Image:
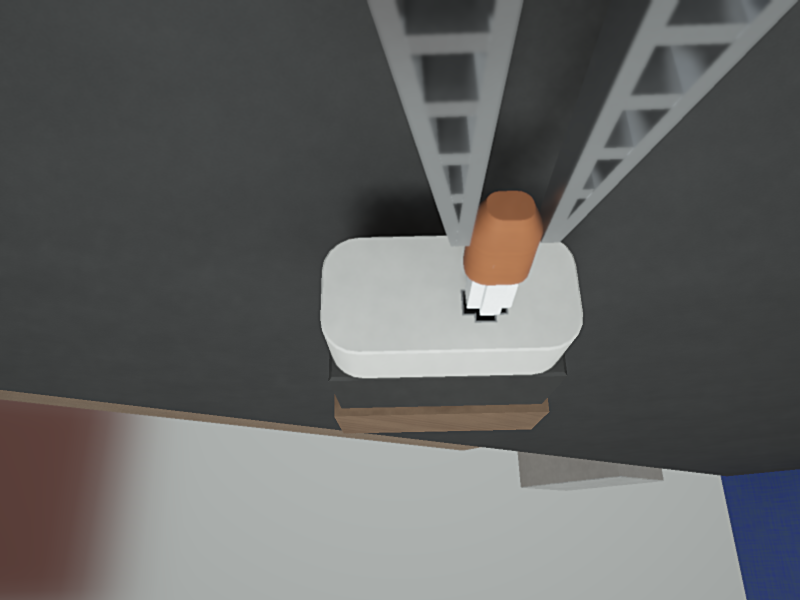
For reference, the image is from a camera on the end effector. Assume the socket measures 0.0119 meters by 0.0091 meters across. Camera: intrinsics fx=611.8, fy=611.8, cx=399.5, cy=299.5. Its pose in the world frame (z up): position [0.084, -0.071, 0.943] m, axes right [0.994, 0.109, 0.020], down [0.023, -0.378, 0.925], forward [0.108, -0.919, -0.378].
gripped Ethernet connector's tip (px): (487, 297)
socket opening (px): (484, 302)
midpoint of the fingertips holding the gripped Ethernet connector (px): (503, 231)
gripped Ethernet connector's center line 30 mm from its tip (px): (505, 226)
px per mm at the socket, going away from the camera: 3.3
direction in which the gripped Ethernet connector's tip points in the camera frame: [-0.02, 0.53, 0.85]
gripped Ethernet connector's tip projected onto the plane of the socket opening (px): (484, 306)
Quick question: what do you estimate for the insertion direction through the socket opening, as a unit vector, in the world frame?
[0.12, -0.99, 0.00]
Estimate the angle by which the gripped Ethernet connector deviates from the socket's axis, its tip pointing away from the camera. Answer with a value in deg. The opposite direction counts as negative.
-10
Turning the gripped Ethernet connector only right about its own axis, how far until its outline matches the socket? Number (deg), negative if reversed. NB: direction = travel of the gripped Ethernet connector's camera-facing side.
-1
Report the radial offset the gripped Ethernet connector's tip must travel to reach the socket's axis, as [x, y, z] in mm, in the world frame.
[0.0, 0.0, -1.3]
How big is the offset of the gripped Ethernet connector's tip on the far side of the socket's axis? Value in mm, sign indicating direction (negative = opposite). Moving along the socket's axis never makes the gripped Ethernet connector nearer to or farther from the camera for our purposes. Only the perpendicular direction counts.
-1.2
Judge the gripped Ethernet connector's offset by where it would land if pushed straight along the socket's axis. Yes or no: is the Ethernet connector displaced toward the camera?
Yes
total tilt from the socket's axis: 10°
